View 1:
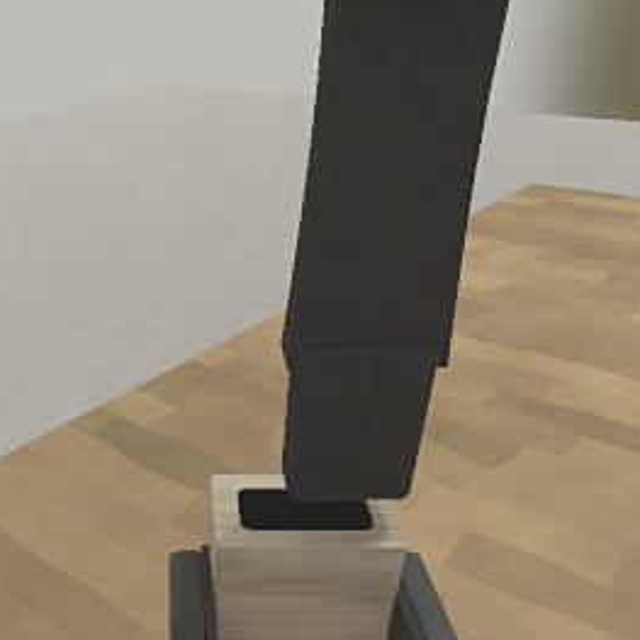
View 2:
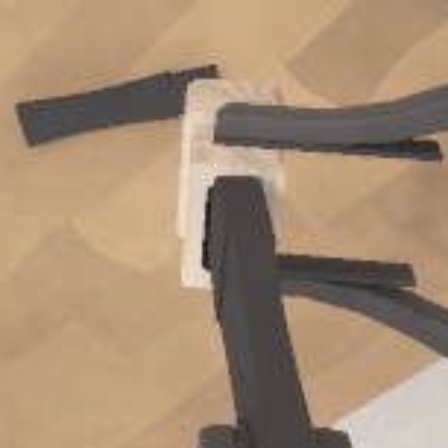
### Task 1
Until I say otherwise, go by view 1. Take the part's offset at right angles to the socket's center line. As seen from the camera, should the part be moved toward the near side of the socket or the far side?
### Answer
near
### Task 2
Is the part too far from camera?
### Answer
Yes
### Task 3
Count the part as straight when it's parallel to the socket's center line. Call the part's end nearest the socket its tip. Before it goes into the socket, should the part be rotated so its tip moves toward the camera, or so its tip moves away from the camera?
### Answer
It should be rotated so its tip moves toward the camera.
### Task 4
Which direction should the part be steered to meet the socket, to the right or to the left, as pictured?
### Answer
It should be steered to the left.
